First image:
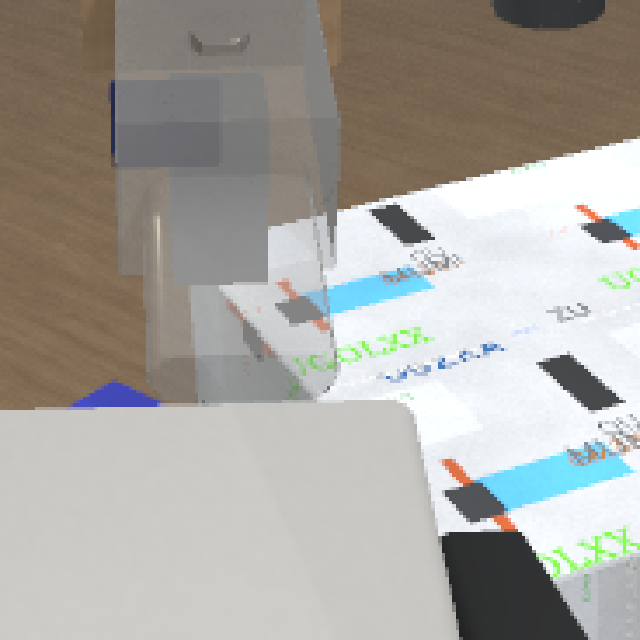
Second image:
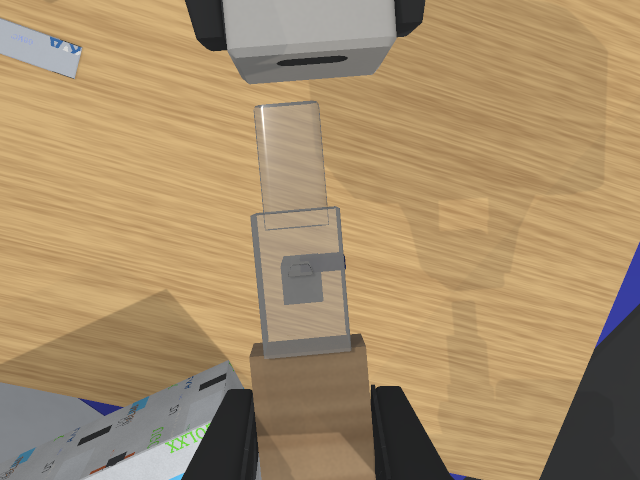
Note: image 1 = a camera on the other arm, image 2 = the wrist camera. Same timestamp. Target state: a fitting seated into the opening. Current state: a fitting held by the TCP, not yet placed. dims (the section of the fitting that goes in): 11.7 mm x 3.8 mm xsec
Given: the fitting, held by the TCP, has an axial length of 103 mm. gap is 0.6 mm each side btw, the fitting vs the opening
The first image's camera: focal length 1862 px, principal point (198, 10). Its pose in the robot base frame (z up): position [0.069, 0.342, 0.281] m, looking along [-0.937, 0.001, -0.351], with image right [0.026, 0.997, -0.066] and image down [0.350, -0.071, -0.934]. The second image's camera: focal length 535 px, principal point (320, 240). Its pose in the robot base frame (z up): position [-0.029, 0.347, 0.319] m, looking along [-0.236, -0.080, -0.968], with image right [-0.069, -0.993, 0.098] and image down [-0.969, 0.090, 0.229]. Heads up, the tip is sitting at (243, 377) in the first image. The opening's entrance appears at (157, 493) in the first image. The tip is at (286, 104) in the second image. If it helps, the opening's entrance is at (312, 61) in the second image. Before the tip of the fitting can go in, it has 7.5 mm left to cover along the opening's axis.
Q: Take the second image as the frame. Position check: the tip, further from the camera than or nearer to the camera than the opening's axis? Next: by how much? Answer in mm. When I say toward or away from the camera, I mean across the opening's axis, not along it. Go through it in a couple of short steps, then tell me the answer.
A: The second image: tip at (286, 104), opening at (312, 61)
The first image: tip at (243, 377), opening at (157, 493)
Let g be the gap along the axis, d the offset away from the second image's camera, and s the offset to the right in the second image
s ≈ -5.3 mm
In the second image it looks 6.9 mm out along the axis: 0.97 g + 0.23 d + 0.01 s = 6.9
In the first image it looks 6.6 mm out along the axis: 0.69 g - 0.73 d + 0.01 s = 6.6
Solving: g = 7.6 mm, d = -1.9 mm
=> 1.9 mm nearer
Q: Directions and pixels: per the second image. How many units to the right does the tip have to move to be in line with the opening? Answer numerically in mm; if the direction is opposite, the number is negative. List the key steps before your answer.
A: Tip at (286, 104), opening at (312, 61)
Gap along the axis ≈ 7.5 mm
Pushed straight in, it lands at (282, 60)
Its miss has a component of 30.0 px to the left
Scale that way ≈ 5.62 px/mm
Offset = 30.0 / 5.62 = 5.3 mm
=> 5.3
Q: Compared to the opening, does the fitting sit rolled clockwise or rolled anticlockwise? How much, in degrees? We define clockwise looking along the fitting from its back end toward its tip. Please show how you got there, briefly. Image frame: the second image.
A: Across its tip, its midline runs from (255, 106) to (316, 101)
Matched to the opening, that would run from (255, 106) to (316, 101)
So it's rolled about 0°
=> 0°
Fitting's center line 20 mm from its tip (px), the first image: (226, 189)
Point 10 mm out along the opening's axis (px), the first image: (154, 378)
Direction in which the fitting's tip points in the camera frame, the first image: [0.04, 0.48, -0.88]
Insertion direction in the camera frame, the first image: [0.04, 0.48, -0.88]
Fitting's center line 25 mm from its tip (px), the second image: (298, 244)
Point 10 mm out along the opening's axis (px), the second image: (316, 117)
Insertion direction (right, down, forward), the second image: [-0.08, -0.99, -0.09]
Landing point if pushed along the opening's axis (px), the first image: (251, 465)
